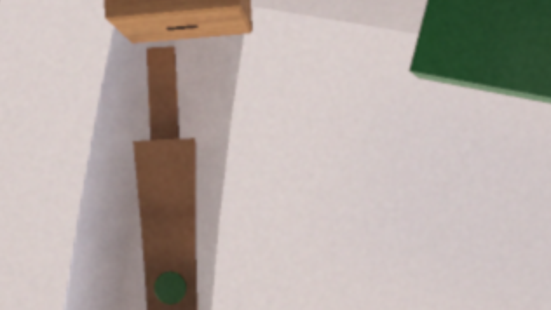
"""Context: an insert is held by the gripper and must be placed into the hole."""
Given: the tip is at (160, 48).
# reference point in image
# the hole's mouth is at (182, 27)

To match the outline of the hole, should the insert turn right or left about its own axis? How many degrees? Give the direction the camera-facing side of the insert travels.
Can't tell exactly from this view: probably between 29.0° left and 0.0°. A closer look or another angle would help.

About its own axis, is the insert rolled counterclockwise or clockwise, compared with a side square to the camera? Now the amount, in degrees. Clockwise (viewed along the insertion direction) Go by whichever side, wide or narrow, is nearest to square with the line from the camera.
Unclear from this view: somewhere between 7.0° clockwise and 21.0° counterclockwise. I'd look again from closer, or from another side.

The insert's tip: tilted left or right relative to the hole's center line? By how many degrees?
0.0°

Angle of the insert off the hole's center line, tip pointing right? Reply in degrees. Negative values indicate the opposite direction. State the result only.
0.0

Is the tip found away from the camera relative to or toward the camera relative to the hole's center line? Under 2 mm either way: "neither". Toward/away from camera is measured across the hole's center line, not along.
neither

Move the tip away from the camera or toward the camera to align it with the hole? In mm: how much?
0.3 mm toward
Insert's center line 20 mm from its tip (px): (167, 199)
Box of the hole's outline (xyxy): [165, 24, 198, 30]
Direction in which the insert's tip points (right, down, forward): [-0.04, -0.97, 0.23]
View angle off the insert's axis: 78.2°

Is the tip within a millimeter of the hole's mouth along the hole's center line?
No
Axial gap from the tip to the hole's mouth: 2.6 mm
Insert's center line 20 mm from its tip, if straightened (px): (167, 199)
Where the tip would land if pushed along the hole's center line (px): (159, 29)
